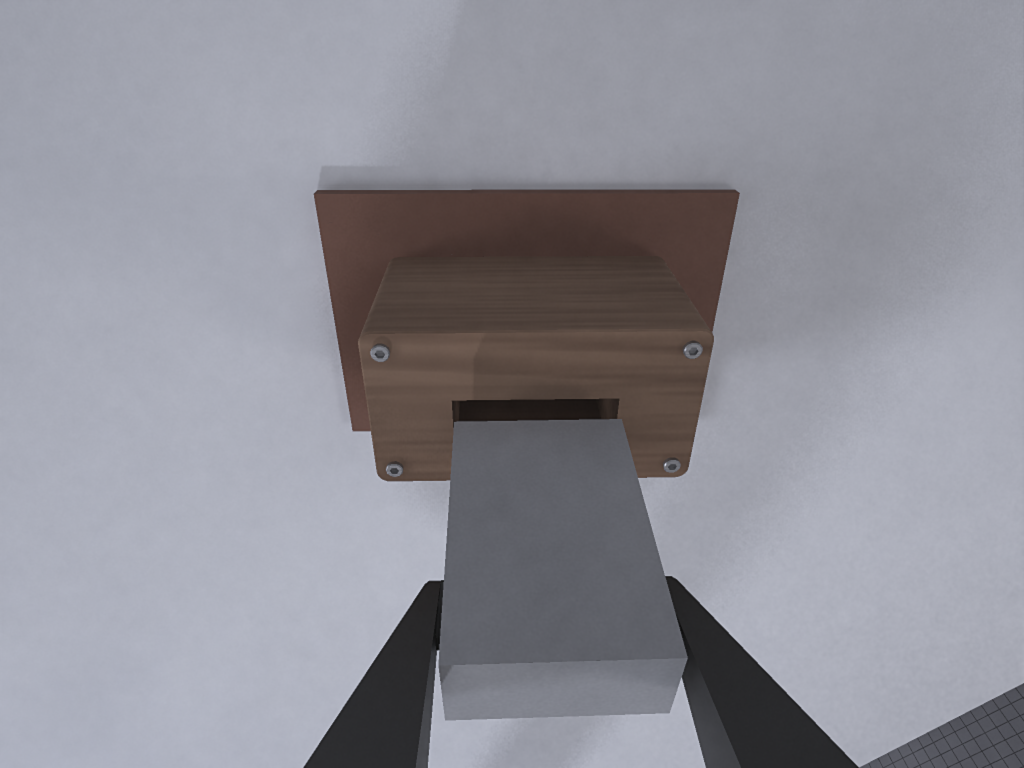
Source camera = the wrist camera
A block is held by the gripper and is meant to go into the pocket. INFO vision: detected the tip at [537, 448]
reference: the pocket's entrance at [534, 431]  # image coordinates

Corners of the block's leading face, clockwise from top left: [454, 421], [621, 419], [613, 473], [457, 476]
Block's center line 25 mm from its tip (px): [544, 521]
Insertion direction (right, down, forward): [-0.03, -0.53, 0.85]
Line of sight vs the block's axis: 42.3°
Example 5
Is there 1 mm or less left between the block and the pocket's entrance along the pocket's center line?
No
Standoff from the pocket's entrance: 7.5 mm
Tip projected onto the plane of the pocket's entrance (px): [535, 432]
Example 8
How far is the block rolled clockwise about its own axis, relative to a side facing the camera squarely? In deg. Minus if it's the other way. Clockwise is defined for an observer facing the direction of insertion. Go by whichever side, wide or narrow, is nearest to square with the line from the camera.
5.9
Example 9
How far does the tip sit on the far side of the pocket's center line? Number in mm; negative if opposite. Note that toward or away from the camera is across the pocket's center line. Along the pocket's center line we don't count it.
0.1
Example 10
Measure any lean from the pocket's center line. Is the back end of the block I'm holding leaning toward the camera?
No.
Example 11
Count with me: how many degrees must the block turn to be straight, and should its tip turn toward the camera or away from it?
4.6 degrees, away from the camera.
